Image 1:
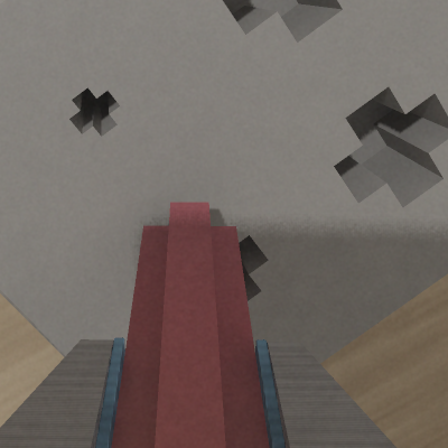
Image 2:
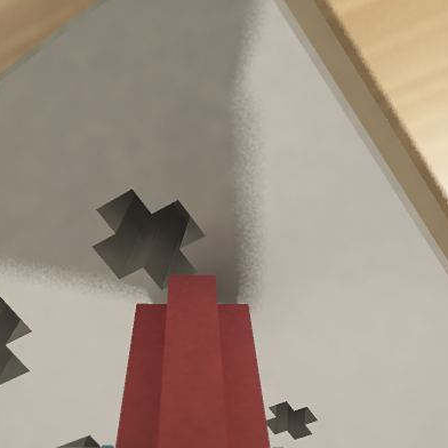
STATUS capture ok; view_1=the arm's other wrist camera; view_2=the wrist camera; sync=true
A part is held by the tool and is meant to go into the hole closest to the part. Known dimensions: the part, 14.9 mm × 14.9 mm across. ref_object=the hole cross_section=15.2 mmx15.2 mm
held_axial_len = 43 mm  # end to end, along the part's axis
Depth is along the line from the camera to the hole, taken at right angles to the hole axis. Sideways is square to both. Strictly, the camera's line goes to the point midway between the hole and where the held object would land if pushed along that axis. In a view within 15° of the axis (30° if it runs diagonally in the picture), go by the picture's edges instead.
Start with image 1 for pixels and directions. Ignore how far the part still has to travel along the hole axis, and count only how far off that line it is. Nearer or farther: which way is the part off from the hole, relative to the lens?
Nearer

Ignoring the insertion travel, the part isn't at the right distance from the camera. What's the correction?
Move it farther from the camera.

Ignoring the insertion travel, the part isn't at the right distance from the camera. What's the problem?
It's too close to the camera.

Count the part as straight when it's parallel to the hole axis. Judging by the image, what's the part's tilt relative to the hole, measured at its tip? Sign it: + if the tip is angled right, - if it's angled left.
11.1°

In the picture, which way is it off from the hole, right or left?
left

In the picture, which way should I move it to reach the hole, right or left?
right

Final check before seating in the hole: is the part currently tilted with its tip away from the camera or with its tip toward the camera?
It is tilted with its tip 3.1° toward the camera.

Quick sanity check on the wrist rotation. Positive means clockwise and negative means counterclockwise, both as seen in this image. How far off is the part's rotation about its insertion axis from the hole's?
34.6°

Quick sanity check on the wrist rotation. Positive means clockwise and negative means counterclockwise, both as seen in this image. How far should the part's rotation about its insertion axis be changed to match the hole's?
-34.6°

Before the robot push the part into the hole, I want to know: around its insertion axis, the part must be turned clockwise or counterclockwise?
Counterclockwise
